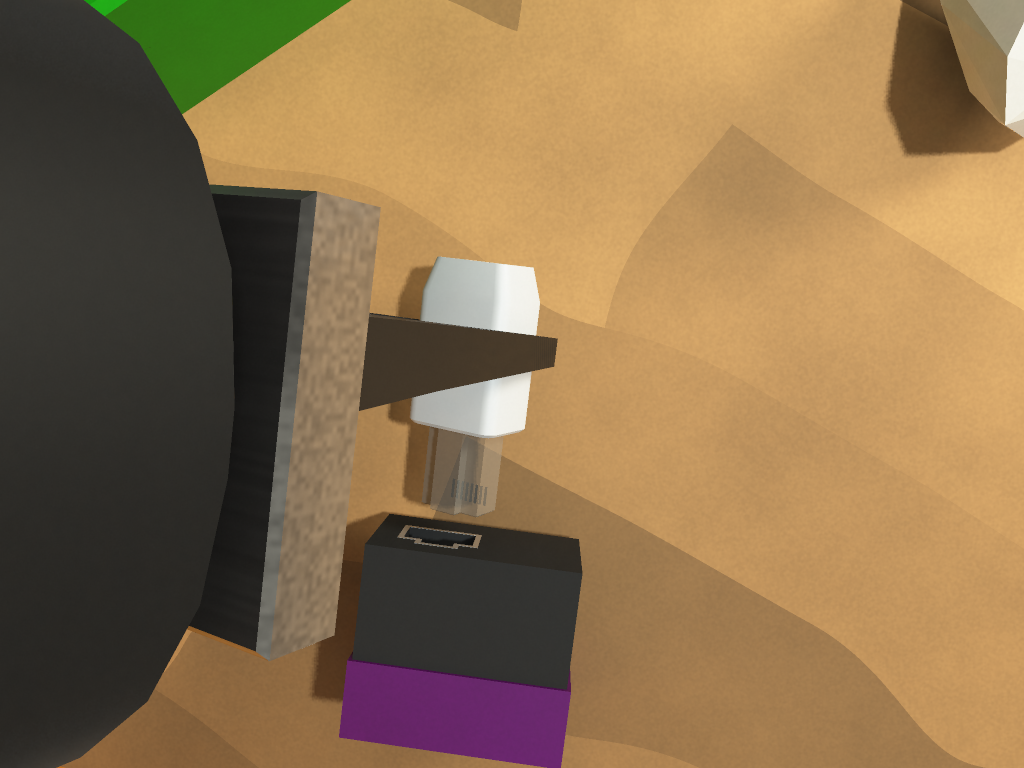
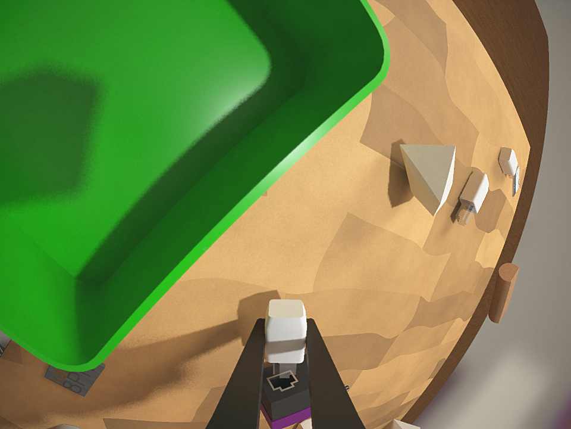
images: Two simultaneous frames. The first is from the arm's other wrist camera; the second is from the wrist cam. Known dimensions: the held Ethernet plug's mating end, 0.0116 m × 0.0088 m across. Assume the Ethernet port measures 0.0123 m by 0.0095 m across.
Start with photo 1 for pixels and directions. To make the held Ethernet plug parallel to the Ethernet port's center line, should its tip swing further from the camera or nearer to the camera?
nearer

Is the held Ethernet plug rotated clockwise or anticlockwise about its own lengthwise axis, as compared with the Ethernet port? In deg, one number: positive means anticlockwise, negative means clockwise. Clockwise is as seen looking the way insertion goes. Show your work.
Across its tip, its midline runs from [431, 499] to [485, 514]
Matched to the Ethernet port, that would run from [426, 503] to [489, 511]
So it's rolled about 26° clockwise
Answer: -26

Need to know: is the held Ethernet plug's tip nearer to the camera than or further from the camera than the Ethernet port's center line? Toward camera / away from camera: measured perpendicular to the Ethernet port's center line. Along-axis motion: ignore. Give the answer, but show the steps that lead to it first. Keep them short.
Photo 1: tip at [458, 507], Ethernet port at [440, 536]
Photo 2: tip at [284, 369], Ethernet port at [282, 380]
Let g be the gap along the axis, d the offset away from photo 1's camera, and s the offset to the right in photo 1
s ≈ 2.5 mm
In photo 1 it looks 5.5 mm out along the axis: 0.97 g + 0.26 d = 5.5
In photo 2 it looks 5.5 mm out along the axis: 0.59 g + 0.7 d + 0.4 s = 5.5
Solving: g = 5.1 mm, d = 2.1 mm
Answer: further
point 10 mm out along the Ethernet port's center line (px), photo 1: [447, 481]
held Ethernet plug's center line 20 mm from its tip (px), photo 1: [470, 398]
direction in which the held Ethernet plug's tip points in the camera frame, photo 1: [-0.12, 0.98, 0.14]
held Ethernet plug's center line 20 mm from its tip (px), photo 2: [285, 345]
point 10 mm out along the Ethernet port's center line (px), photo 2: [282, 368]
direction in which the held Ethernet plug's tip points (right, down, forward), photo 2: [-0.02, 0.93, 0.36]
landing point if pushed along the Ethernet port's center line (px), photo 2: [284, 375]
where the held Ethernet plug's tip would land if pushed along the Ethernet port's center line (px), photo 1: [454, 535]

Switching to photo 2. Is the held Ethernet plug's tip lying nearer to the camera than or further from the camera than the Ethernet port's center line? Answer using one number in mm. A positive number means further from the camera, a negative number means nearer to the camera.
3.0

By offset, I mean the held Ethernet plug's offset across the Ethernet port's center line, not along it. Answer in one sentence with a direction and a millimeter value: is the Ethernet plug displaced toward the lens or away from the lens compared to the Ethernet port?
It is displaced 3.0 mm away from the lens.
